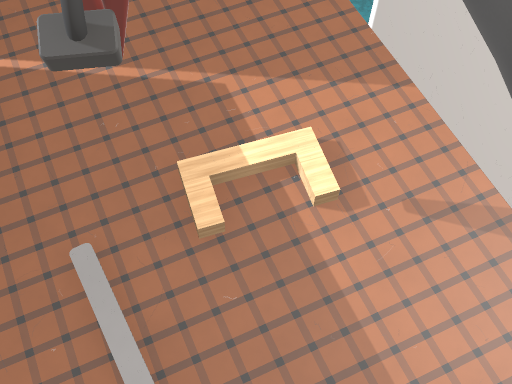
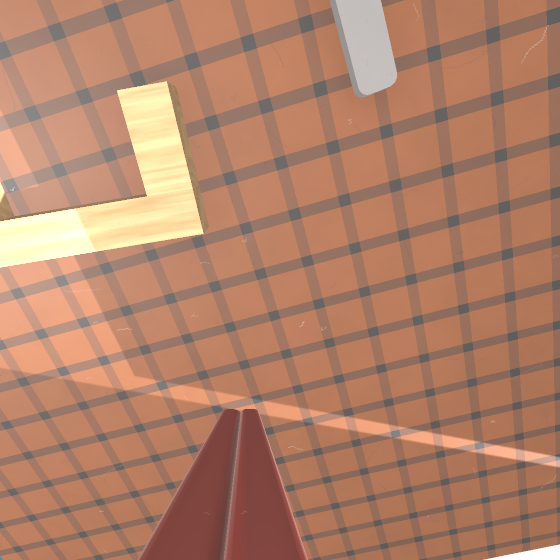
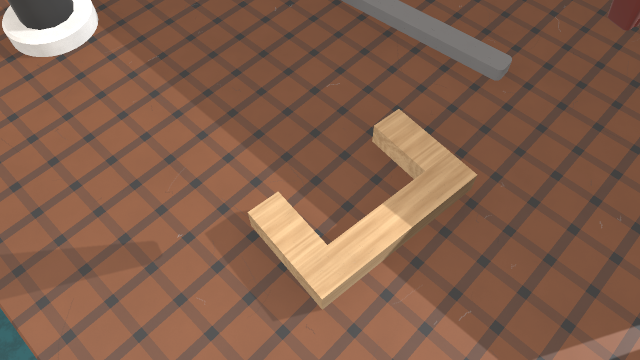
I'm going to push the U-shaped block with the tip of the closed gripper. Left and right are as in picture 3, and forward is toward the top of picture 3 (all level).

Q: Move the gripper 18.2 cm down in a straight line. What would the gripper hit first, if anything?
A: The table
